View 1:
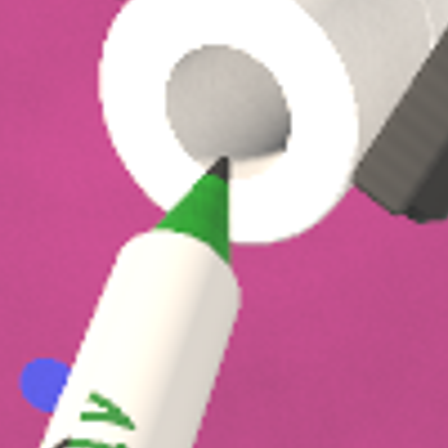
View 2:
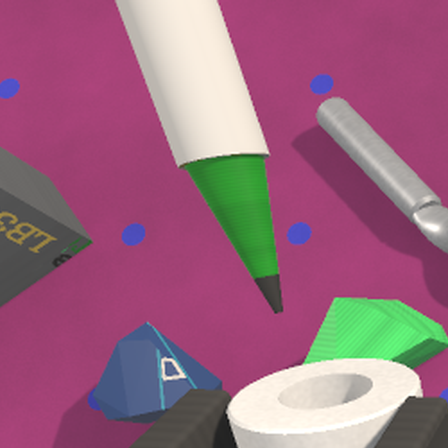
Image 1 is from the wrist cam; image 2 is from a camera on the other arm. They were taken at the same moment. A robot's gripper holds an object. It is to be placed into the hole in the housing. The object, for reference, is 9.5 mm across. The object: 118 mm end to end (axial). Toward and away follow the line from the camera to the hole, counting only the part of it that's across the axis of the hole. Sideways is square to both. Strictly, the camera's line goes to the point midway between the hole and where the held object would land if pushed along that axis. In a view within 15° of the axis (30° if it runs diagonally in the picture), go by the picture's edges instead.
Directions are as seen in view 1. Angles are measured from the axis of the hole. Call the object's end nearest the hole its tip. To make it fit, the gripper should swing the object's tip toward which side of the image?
Right
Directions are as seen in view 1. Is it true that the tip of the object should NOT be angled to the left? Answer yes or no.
yes
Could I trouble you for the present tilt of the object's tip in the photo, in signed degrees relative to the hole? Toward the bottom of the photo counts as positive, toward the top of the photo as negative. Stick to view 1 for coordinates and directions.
-16°
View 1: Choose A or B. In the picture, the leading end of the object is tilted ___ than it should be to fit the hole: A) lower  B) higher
B
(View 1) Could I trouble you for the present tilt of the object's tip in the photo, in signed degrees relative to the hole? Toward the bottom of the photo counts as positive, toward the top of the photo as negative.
-16°
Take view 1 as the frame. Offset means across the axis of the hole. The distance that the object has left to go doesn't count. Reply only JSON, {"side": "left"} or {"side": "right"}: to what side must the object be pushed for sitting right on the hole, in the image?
{"side": "left"}
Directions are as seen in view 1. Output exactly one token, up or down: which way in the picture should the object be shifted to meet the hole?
up
